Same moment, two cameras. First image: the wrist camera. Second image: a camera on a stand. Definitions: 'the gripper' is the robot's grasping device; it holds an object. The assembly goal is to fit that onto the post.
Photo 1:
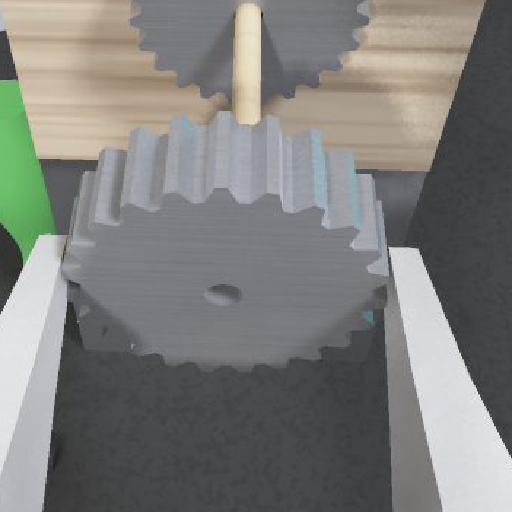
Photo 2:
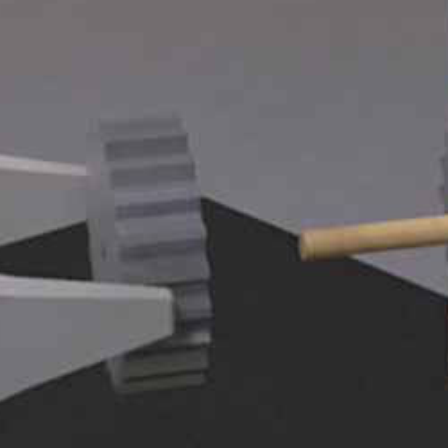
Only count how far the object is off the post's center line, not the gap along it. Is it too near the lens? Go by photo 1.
Yes
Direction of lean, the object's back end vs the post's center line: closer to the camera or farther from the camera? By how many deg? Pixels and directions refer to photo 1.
0°
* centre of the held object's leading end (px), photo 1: (226, 222)
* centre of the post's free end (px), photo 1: (245, 134)
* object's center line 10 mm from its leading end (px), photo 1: (224, 270)
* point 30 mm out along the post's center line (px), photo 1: (242, 263)
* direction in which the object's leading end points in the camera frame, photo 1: [0.06, -0.80, 0.60]
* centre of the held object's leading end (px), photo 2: (184, 247)
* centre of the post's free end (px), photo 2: (302, 245)
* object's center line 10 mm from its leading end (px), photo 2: (130, 253)
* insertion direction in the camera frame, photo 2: [0.96, -0.07, 0.26]
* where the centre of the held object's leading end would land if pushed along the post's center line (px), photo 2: (298, 235)
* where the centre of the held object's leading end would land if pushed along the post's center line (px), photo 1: (230, 130)
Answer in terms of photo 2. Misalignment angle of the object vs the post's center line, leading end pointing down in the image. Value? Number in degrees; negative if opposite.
0
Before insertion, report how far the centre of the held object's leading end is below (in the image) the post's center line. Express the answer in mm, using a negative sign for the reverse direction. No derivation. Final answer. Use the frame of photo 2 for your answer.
-2.1
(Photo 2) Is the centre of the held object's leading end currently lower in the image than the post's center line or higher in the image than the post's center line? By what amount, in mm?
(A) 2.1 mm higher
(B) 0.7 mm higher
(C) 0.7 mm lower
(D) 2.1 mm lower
A
